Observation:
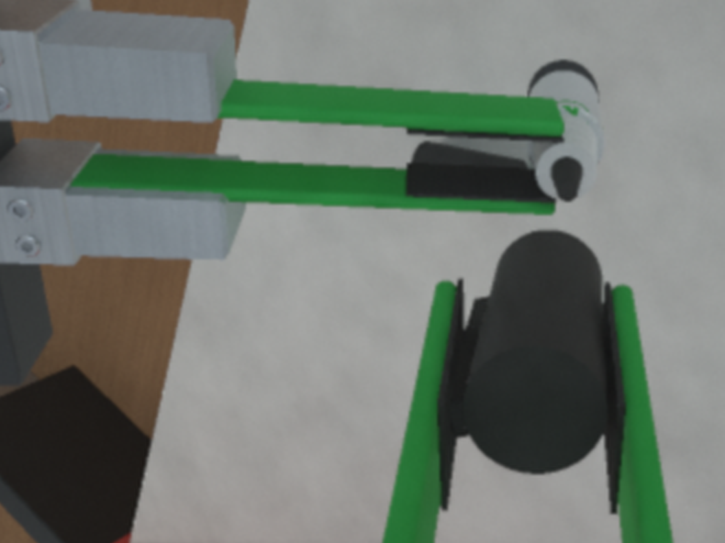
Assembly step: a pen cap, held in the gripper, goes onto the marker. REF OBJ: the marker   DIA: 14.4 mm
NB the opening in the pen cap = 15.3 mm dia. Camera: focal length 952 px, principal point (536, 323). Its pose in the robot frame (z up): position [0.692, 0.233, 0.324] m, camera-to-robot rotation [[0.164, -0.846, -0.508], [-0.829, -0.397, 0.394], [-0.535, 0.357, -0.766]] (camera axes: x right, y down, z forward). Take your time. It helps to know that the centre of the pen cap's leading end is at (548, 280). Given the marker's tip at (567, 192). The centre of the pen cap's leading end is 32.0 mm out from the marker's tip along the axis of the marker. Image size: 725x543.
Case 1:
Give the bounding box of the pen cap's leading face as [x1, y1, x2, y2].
[495, 228, 602, 329]
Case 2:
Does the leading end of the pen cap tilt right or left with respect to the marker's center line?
Right
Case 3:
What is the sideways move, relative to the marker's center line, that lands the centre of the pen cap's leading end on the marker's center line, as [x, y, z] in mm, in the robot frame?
[3.7, -2.8, -1.8]
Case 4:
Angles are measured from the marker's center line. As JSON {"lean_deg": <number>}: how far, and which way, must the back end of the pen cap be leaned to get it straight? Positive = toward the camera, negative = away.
{"lean_deg": -7}
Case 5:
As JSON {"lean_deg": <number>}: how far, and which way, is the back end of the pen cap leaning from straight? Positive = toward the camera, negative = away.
{"lean_deg": 7}
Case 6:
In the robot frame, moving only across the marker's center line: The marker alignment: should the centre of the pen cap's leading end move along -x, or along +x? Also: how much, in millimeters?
+x, 4 mm
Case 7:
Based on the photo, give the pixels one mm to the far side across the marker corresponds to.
4.6
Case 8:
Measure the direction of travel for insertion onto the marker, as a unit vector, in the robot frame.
[0.00, 0.53, -0.85]
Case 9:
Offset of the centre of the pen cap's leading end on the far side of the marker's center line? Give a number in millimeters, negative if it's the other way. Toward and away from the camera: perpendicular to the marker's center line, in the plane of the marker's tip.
3
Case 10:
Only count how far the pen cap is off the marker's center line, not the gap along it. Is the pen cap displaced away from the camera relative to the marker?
Yes
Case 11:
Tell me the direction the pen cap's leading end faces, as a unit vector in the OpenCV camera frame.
[0.05, -0.40, 0.91]
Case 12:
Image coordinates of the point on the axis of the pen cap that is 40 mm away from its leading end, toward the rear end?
(537, 384)
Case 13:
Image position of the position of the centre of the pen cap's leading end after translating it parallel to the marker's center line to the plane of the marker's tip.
(548, 206)
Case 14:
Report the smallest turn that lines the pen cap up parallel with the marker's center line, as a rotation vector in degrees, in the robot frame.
[4, -6, -4]
